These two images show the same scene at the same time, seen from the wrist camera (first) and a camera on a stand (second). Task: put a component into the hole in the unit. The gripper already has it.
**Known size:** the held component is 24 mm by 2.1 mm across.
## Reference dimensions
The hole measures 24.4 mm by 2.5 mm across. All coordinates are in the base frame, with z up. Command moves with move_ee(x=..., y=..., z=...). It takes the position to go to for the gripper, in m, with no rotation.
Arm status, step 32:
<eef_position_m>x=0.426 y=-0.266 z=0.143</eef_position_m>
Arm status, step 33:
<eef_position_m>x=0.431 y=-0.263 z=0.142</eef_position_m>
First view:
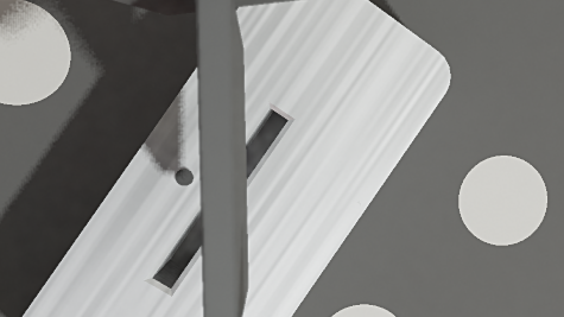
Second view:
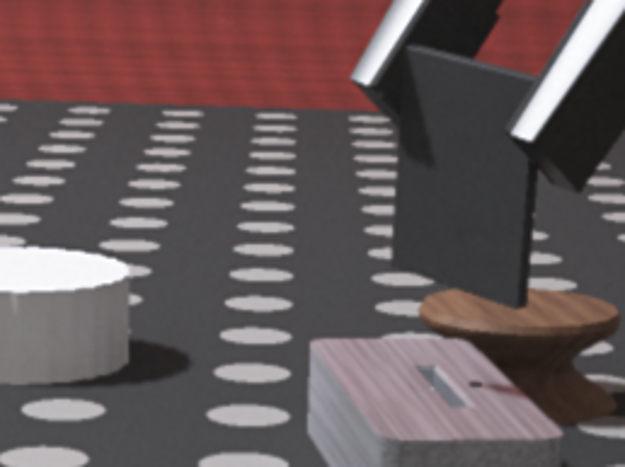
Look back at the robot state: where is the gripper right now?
x=0.431 y=-0.263 z=0.142
